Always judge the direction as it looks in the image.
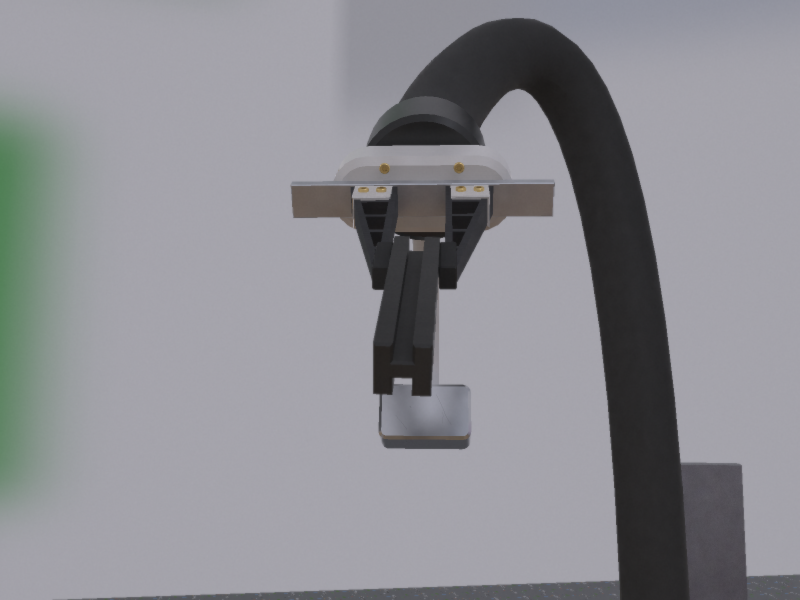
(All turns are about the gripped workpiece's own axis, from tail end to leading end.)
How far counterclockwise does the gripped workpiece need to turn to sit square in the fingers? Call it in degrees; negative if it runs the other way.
2

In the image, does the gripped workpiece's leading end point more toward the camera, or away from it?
toward
